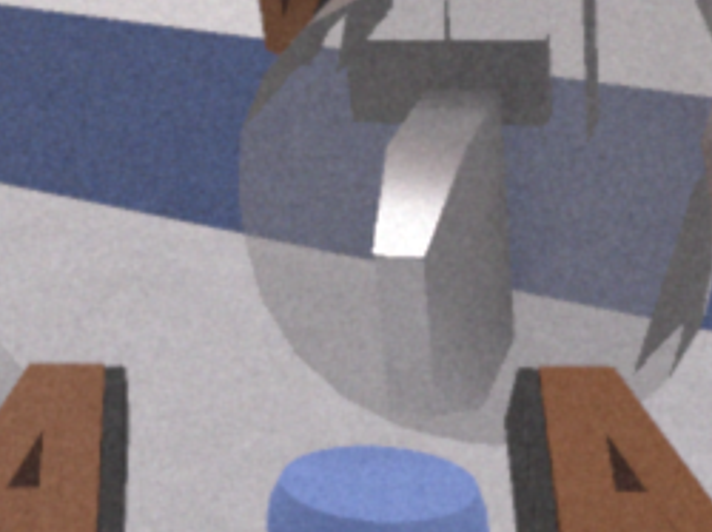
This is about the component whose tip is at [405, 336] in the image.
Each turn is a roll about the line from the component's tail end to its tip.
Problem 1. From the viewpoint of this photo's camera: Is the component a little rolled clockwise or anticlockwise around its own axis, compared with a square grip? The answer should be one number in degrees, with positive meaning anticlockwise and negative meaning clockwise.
24
